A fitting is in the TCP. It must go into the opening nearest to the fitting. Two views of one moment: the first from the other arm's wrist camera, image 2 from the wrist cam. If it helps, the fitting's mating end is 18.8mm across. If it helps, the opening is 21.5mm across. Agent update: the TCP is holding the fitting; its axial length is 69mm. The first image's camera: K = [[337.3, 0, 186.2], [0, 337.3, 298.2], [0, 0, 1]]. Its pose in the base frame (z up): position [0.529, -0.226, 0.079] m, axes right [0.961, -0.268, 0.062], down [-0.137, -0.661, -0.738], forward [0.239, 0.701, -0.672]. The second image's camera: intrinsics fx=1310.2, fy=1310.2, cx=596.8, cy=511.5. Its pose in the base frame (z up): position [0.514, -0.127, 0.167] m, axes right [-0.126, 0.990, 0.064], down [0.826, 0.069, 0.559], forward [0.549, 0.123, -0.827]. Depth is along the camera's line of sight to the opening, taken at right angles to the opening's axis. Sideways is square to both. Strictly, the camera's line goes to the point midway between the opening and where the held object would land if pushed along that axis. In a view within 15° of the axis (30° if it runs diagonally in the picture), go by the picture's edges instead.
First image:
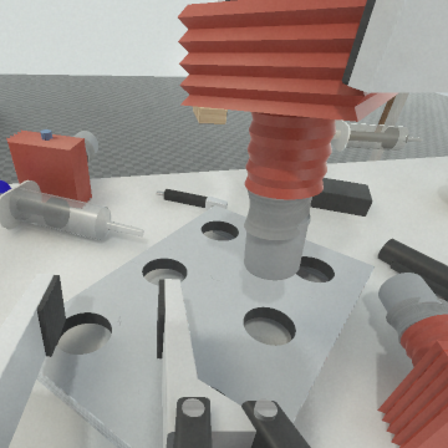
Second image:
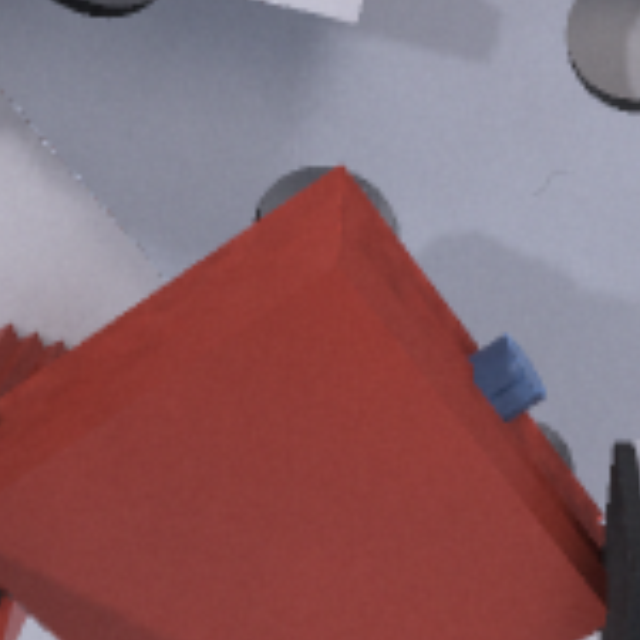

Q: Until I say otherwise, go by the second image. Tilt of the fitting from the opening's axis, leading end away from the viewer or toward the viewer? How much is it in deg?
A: 5° away
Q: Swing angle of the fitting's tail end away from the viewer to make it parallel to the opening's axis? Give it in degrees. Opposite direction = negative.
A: 5
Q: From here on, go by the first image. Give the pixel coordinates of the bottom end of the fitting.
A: (270, 265)
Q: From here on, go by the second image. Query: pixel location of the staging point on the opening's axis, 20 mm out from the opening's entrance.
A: (311, 292)
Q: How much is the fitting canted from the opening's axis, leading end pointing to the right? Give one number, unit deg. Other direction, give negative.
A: -4
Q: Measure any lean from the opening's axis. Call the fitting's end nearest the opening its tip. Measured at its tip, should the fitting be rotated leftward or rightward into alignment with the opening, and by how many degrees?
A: Rightward, 4°
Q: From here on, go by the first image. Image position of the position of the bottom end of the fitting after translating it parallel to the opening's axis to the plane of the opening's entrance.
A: (254, 324)
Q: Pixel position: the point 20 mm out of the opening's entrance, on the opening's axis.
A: (281, 287)
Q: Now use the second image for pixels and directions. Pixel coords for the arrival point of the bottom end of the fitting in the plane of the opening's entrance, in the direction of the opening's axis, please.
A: (340, 198)
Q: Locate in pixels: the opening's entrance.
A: (327, 236)
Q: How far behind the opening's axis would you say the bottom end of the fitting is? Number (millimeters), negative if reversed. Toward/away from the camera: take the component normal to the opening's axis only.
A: -6.2
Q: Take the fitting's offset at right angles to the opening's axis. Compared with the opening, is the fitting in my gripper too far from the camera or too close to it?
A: It's too close to the camera.
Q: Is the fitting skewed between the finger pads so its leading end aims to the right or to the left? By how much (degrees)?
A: 5° left
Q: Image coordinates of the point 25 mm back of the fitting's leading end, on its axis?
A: (312, 362)
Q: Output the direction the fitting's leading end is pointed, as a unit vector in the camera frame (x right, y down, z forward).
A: [-0.16, -0.50, 0.85]
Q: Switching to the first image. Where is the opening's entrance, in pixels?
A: (269, 325)
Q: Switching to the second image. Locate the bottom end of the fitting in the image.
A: (317, 283)
